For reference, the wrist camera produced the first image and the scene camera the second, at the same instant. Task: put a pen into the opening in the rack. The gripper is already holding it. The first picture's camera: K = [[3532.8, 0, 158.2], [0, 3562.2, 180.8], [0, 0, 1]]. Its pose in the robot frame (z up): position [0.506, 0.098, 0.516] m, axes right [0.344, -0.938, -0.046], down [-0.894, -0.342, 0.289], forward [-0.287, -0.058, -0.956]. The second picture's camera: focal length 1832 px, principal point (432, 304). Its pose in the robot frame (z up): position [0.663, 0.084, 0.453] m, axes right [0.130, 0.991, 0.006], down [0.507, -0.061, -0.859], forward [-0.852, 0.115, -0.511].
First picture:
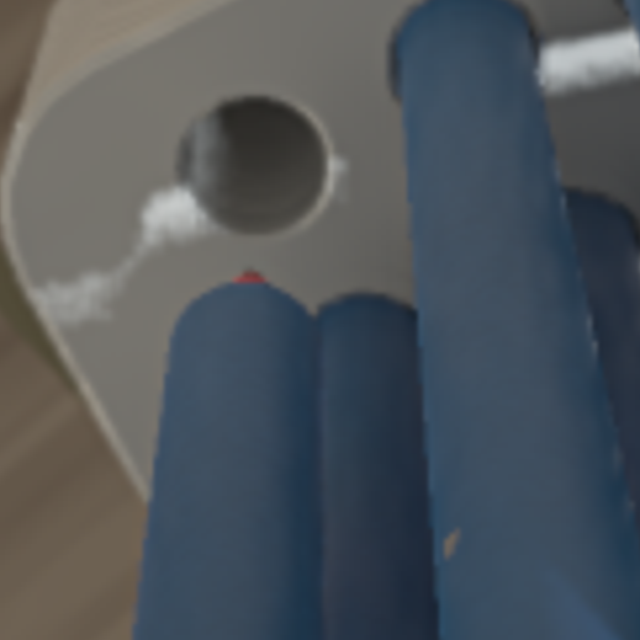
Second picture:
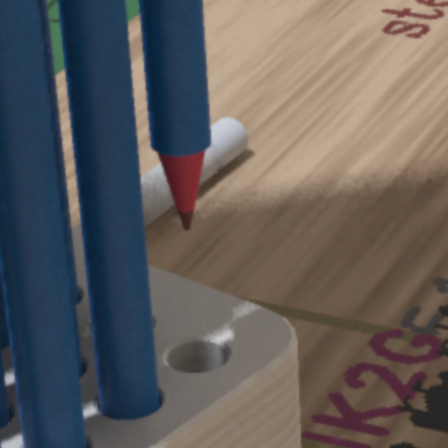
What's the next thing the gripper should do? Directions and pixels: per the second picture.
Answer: It's lined up and straight, so guide it straight in.
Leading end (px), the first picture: (251, 276)
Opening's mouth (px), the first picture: (255, 168)
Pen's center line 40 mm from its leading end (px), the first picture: (232, 580)
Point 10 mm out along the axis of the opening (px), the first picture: (252, 220)
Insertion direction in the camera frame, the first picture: [0.05, -0.29, 0.96]
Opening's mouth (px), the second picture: (197, 354)
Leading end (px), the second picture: (187, 228)
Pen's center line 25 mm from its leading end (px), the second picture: (174, 50)
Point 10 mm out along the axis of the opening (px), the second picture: (192, 290)
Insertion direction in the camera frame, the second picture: [-0.01, 0.86, 0.51]
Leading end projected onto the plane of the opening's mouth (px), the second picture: (196, 354)
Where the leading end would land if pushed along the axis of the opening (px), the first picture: (258, 170)
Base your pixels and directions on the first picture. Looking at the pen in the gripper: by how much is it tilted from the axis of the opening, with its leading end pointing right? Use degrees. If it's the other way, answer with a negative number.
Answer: 0
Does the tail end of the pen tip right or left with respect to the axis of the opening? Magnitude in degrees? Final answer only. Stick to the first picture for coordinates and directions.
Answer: 0°
